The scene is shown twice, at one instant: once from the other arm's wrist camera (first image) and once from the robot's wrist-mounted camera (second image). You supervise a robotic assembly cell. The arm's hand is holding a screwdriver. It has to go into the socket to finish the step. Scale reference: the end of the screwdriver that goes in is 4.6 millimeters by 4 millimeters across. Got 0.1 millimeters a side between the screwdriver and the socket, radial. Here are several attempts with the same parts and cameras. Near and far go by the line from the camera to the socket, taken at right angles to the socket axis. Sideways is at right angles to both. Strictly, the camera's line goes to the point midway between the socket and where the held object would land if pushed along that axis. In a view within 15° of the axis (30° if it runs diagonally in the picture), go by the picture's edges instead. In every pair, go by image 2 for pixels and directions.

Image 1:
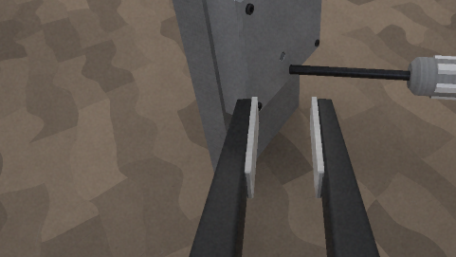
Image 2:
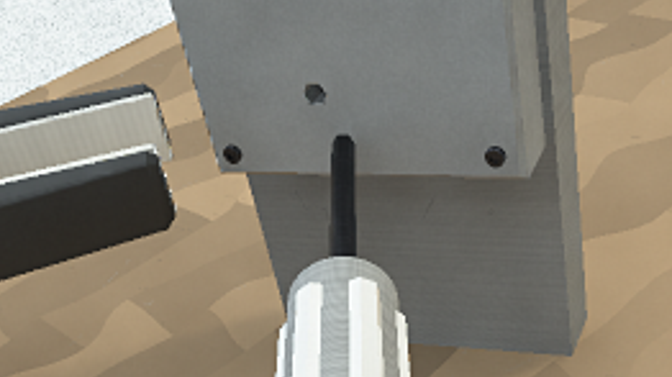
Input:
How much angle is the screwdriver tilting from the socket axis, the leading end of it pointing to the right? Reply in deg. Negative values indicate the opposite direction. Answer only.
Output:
-14

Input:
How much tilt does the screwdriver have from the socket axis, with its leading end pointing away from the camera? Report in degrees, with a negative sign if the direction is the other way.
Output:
17
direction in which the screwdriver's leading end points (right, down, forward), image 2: [0.00, -0.65, 0.76]

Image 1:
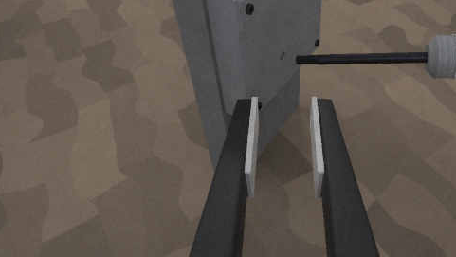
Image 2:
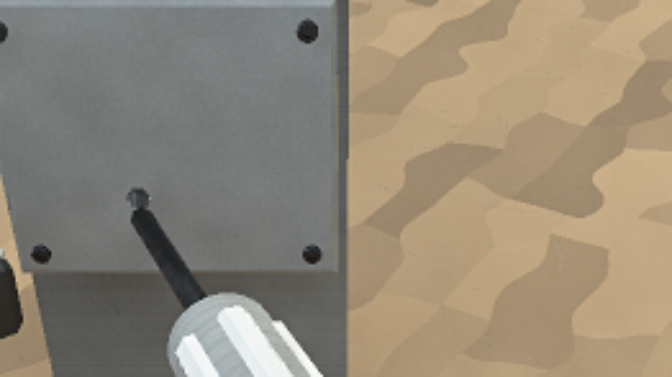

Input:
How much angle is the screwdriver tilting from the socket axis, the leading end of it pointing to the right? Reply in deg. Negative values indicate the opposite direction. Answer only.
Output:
-17

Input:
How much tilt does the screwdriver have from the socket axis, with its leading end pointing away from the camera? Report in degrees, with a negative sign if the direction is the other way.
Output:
14
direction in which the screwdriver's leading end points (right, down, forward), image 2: [-0.36, -0.52, 0.78]

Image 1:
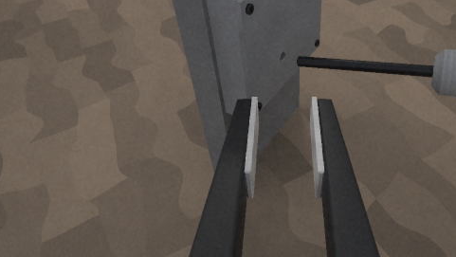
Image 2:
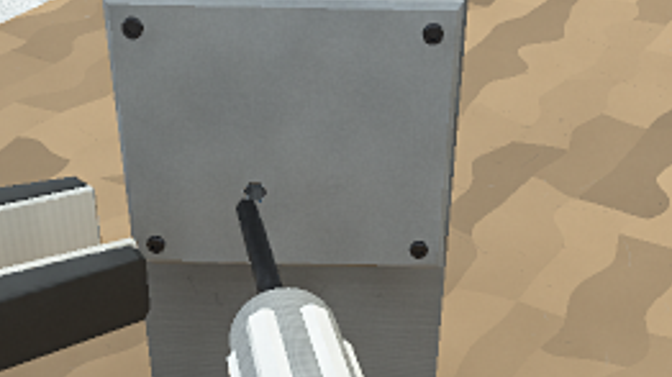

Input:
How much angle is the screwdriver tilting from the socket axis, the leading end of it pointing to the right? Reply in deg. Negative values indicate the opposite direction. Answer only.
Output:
-9

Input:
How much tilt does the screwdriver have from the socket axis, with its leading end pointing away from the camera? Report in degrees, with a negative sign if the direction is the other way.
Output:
9
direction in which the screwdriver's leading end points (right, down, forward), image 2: [-0.17, -0.54, 0.82]

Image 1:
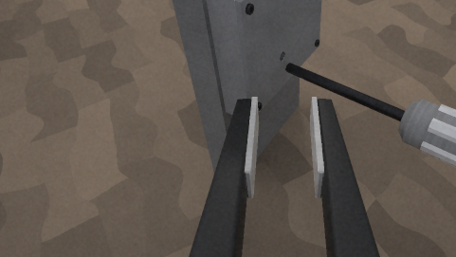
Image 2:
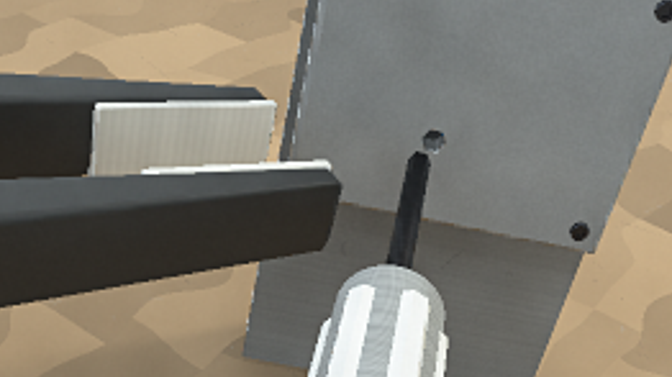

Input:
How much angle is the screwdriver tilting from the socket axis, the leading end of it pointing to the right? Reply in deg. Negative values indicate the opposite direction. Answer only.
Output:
6

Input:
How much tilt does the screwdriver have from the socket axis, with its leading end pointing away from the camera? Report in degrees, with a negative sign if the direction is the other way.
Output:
2
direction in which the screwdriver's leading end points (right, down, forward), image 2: [0.14, -0.62, 0.77]

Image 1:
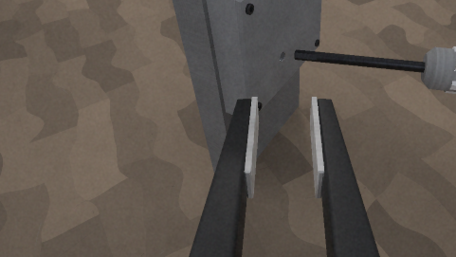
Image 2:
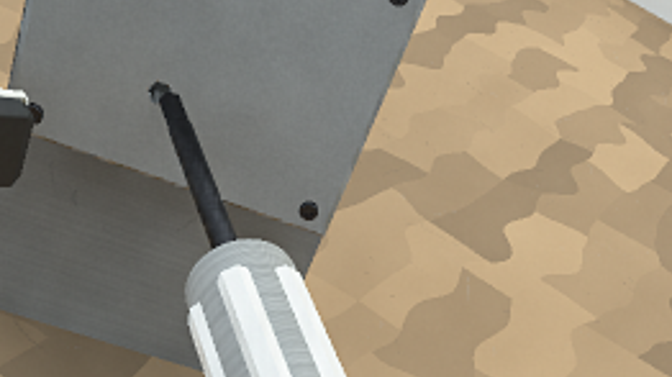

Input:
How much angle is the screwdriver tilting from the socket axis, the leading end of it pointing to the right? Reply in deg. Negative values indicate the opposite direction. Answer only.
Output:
-18
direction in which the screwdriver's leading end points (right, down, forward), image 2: [-0.29, -0.70, 0.65]

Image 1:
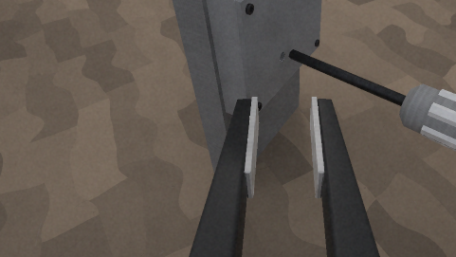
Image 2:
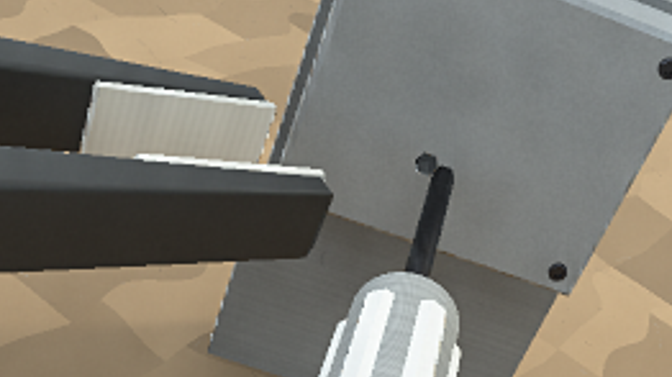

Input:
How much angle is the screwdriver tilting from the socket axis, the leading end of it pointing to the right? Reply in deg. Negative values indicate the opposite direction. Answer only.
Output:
7

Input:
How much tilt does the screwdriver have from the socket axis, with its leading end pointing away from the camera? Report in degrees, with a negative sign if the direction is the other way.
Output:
3
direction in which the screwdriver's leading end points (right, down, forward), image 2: [0.18, -0.60, 0.78]
